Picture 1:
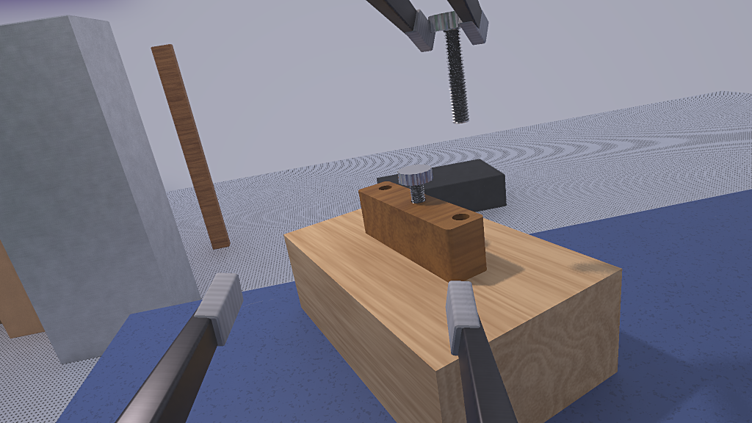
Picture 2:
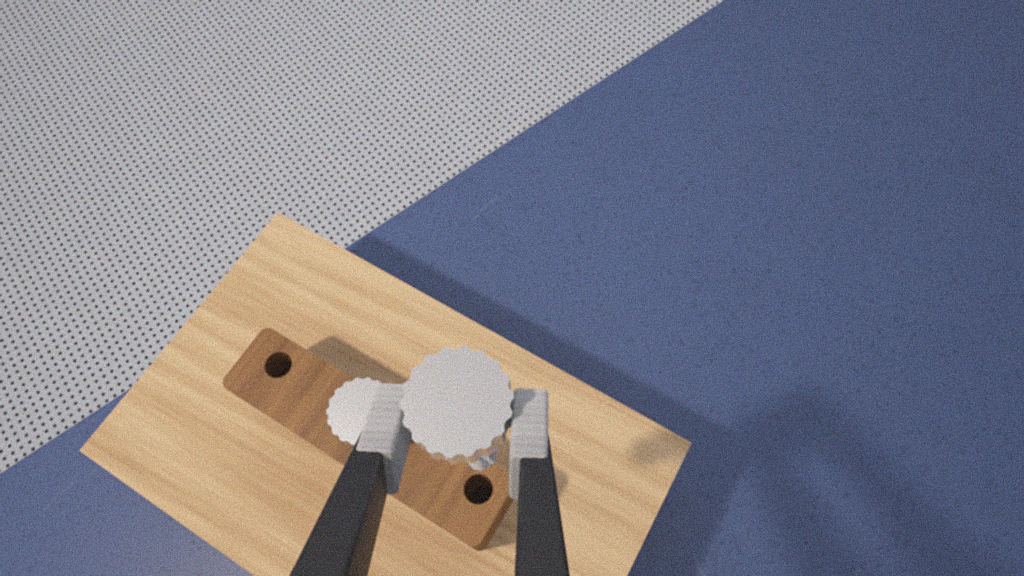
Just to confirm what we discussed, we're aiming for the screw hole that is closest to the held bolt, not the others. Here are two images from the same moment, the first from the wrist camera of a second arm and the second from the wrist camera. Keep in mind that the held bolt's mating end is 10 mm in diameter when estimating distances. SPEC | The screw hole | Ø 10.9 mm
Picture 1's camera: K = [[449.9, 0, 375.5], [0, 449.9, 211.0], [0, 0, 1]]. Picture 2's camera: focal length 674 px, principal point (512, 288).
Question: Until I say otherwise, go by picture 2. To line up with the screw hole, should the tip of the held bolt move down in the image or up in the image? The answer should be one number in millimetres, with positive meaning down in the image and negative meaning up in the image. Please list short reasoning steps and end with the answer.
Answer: Tip at (480, 453), screw hole at (478, 489)
Gap along the axis ≈ 58.9 mm
Pushed straight in, it lands at (490, 481)
Its miss has a component of 7.6 px up in the image
Scale that way ≈ 2.81 px/mm
Offset = 7.6 / 2.81 = 2.7 mm
So: 2.7

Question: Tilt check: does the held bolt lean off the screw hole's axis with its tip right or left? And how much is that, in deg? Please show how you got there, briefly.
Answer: Tip at (480, 453)
50 mm back along its center line: (461, 410)
If it were straight, that would be at (466, 413)
The difference has a component of 4.8 px left
At about 4.51 px/mm, that's 4.8 / 4.51 = 1.1 mm
Its top leans asin(1.1 / 50) = 1° that way, so its tip points right
So: right, 1°

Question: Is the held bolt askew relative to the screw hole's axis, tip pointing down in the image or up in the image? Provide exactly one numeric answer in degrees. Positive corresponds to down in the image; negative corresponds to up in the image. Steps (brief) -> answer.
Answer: Tip at (480, 453)
50 mm back along its center line: (461, 410)
If it were straight, that would be at (466, 413)
The difference has a component of 3.0 px up in the image
At about 4.47 px/mm, that's 3.0 / 4.47 = 0.7 mm
Its top leans asin(0.7 / 50) = 1° that way, so its tip points down in the image
So: 1

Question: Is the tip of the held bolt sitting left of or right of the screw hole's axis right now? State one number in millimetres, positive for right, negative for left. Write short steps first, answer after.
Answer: Tip at (480, 453), screw hole at (478, 489)
Gap along the axis ≈ 58.9 mm
Pushed straight in, it lands at (490, 481)
Its miss has a component of 12.0 px right
Scale that way ≈ 2.71 px/mm
Offset = 12.0 / 2.71 = 4.4 mm
So: 4.4
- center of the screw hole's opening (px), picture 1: (460, 216)
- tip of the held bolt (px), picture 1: (461, 122)
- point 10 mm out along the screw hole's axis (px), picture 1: (459, 202)
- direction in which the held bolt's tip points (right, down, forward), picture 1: [0.16, 0.93, 0.33]
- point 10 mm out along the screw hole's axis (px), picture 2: (476, 485)
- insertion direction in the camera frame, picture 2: [0.02, 0.40, 0.92]
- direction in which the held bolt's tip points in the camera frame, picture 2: [0.04, 0.41, 0.91]
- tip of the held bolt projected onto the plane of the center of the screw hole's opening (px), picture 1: (469, 215)
